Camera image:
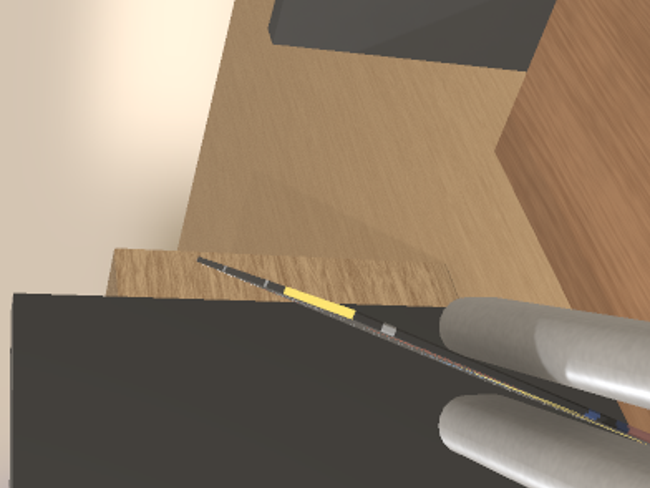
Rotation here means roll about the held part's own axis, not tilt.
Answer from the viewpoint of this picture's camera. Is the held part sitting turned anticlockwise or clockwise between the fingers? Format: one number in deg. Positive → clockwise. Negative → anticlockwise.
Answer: 23
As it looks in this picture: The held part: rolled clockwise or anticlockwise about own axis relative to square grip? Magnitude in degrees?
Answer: Clockwise, 23°
